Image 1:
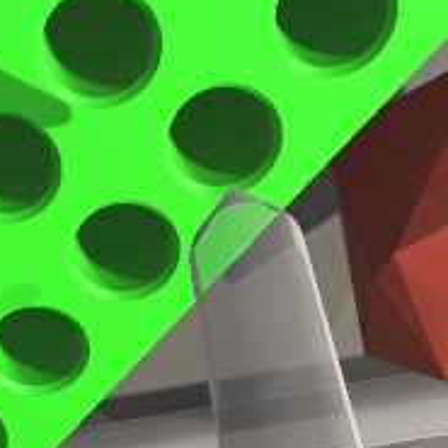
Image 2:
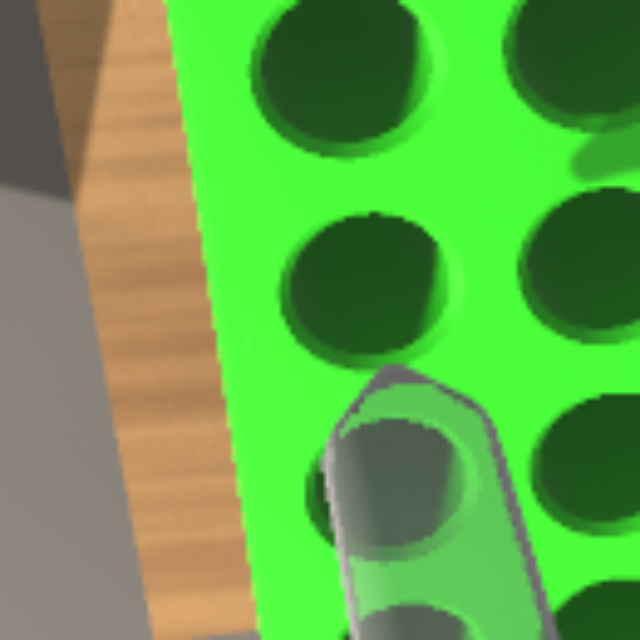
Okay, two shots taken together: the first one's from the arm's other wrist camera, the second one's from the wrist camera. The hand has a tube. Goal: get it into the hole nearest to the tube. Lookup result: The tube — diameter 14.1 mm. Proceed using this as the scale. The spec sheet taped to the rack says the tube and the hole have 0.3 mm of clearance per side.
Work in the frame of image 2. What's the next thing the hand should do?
It's lined up and straight, so guide it straight in.
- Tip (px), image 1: [235, 202]
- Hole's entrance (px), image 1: [221, 141]
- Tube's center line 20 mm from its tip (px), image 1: [254, 287]
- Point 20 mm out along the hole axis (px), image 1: [238, 215]
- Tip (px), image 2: [393, 381]
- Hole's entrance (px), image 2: [372, 290]
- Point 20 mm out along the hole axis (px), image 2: [398, 400]
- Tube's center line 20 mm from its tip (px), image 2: [424, 510]
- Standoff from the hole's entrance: 16.7 mm
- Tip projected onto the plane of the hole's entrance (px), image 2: [372, 290]
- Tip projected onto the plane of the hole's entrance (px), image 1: [221, 141]
